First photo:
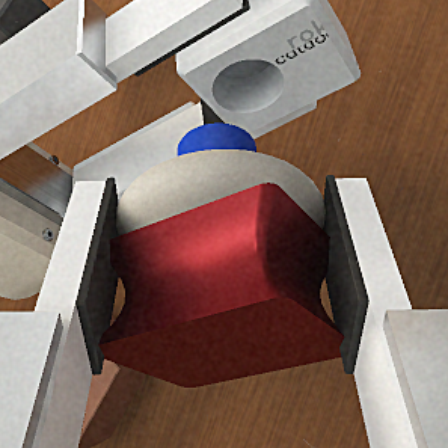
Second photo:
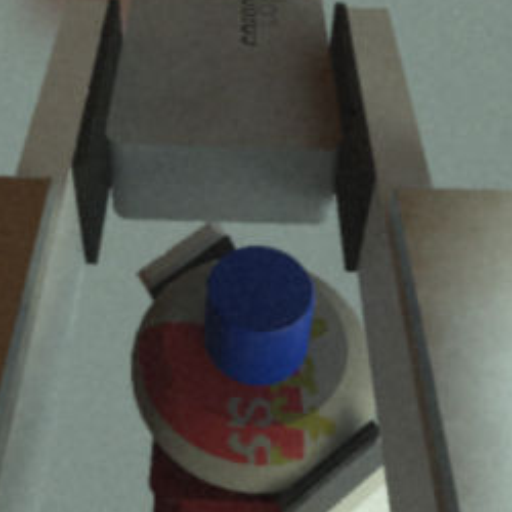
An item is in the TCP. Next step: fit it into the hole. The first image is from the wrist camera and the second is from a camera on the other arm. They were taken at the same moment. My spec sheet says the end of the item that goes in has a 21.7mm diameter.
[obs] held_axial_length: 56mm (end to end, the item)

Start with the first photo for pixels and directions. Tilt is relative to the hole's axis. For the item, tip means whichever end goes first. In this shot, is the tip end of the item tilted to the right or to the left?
It's tilted to the right.
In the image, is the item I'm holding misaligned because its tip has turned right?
Yes
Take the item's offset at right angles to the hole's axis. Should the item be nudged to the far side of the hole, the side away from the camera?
Yes
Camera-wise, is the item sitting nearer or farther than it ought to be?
nearer
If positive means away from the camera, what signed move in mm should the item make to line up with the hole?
+2.2 mm
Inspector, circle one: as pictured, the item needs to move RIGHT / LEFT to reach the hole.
Right
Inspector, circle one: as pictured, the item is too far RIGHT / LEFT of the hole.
Left
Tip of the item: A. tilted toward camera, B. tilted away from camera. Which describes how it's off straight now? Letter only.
A
